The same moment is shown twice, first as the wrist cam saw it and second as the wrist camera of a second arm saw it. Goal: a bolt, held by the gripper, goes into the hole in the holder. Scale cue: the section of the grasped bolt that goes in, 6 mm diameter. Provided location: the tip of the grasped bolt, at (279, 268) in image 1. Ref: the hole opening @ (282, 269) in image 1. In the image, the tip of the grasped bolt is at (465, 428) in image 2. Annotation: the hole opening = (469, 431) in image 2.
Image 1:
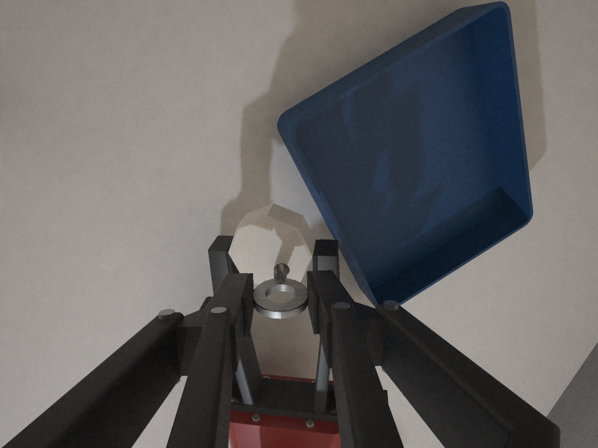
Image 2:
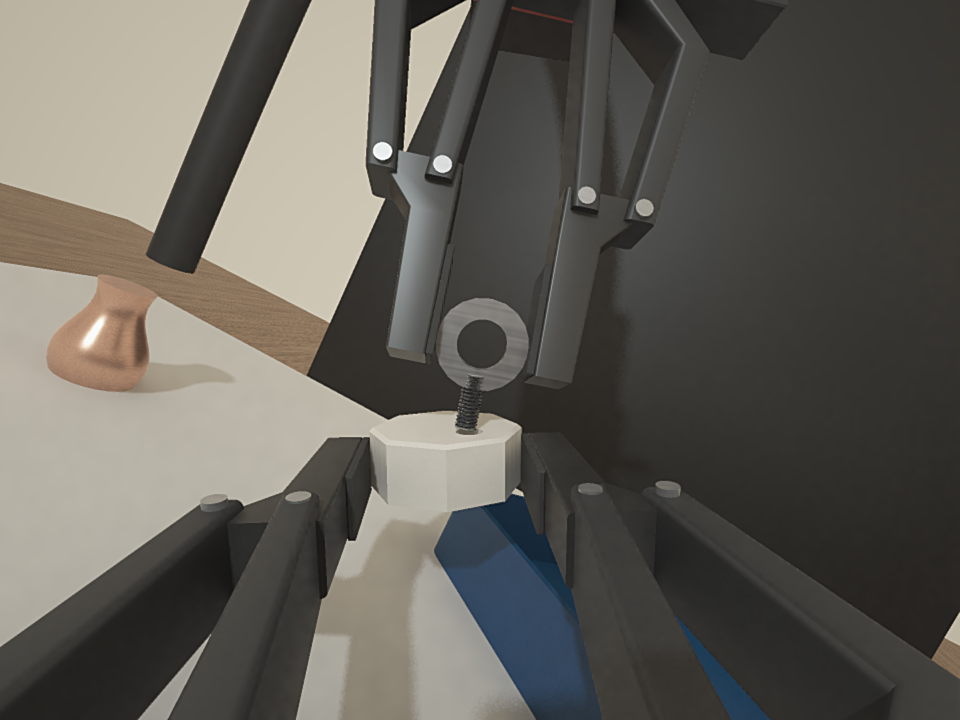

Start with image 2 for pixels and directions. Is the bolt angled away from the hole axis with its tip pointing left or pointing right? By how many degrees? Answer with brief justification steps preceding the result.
Tip at (465, 428)
30 mm back along its center line: (488, 313)
If it were straight, that would be at (463, 311)
The difference has a component of 24.4 px right
At about 3.97 px/mm, that's 24.4 / 3.97 = 6.1 mm
Its tail end leans asin(6.1 / 30) = 12° that way, so its tip points left
=> left, 12 degrees

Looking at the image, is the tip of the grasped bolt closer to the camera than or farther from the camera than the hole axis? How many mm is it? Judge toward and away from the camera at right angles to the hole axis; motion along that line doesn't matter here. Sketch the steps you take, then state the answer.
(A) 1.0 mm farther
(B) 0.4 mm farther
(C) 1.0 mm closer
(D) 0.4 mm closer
Image 2: tip at (465, 428), hole at (469, 431)
Image 1: tip at (279, 268), hole at (282, 269)
Let g be the gap along the axis, d the offset away from image 2's camera, and s the offset to the right in image 2
s ≈ -1.1 mm
In image 2 it looks 0.9 mm out along the axis: 0.97 g + 0.24 d = 0.9
In image 1 it looks -0.1 mm out along the axis: 0.56 g - 0.79 d - 0.24 s = -0.1
Solving: g = 0.7 mm, d = 1.0 mm
=> A

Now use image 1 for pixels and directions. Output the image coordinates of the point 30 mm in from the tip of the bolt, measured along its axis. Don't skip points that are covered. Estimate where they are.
(281, 308)

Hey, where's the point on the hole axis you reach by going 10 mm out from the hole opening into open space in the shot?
(278, 281)

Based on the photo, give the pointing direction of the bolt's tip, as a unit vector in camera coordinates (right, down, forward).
[-0.06, -0.42, 0.90]

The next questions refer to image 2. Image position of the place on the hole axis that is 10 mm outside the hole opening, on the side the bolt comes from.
(468, 393)

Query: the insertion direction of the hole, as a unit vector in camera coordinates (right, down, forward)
[0.01, 0.99, 0.12]

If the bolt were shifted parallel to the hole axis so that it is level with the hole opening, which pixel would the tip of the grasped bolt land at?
(465, 430)

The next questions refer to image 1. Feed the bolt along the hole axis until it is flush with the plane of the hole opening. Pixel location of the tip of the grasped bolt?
(280, 267)
